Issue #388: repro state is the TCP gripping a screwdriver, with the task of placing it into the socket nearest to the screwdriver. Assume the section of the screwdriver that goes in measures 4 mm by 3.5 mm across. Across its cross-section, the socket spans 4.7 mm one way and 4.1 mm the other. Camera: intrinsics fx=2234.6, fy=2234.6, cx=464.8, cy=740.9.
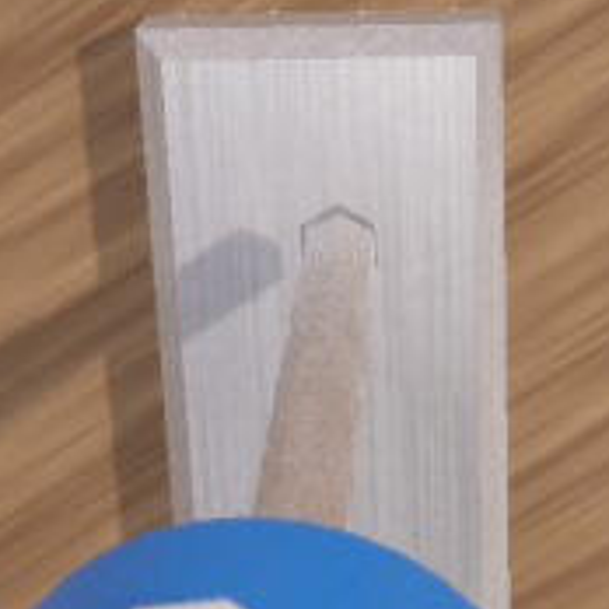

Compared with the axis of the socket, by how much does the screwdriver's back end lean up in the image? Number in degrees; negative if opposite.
-9
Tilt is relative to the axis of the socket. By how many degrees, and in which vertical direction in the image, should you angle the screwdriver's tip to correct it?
9° down
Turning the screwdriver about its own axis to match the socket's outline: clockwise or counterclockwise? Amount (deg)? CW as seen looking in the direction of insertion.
1 degree counterclockwise
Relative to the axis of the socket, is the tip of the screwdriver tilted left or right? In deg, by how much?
1 degree right
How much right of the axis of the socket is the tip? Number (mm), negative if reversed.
0.5
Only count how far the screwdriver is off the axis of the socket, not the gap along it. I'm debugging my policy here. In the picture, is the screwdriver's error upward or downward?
Upward
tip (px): [341, 249]
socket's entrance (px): [338, 246]
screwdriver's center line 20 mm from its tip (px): [315, 425]
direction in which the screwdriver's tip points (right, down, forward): [0.01, -0.57, 0.82]
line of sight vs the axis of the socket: 13 degrees
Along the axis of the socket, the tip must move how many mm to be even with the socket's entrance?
Hard to tell from nearly end-on: about 0 to 13 mm. A look from the side would settle it.
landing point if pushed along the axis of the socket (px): [347, 218]
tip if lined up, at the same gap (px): [331, 278]
